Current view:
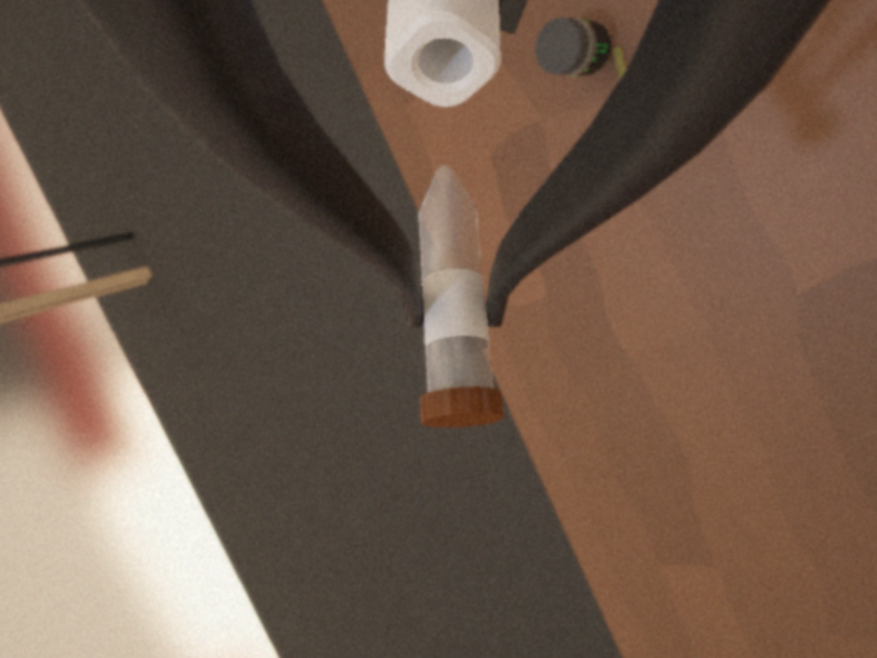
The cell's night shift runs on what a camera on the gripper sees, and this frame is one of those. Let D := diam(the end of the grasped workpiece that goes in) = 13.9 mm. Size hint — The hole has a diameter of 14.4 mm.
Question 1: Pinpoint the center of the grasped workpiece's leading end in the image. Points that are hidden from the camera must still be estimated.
(444, 169)

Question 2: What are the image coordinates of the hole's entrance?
(445, 66)

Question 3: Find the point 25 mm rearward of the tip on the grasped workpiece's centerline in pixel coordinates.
(451, 259)

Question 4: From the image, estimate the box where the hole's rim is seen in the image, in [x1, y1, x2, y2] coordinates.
[417, 43, 473, 88]

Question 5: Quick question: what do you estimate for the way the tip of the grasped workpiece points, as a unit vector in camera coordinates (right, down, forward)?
[-0.07, -0.94, 0.34]

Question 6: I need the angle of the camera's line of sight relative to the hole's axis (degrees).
43

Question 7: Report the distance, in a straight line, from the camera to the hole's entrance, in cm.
15.2 cm

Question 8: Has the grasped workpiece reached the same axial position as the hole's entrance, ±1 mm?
no

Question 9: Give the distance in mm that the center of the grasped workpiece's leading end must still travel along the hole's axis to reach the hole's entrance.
28 mm

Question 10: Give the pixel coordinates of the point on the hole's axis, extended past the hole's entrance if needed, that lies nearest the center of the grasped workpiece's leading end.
(444, 154)

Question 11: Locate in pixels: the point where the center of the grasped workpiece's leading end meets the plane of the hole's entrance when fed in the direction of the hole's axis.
(445, 84)

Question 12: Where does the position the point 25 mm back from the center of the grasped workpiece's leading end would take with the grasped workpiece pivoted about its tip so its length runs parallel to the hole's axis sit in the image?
(444, 258)

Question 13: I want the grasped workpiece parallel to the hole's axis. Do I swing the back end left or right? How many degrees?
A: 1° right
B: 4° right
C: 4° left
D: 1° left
C

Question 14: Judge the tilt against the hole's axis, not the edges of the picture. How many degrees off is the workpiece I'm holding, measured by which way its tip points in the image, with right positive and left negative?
-4°

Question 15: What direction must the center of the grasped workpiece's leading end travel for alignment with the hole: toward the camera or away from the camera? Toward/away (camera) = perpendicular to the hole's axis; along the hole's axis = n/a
toward
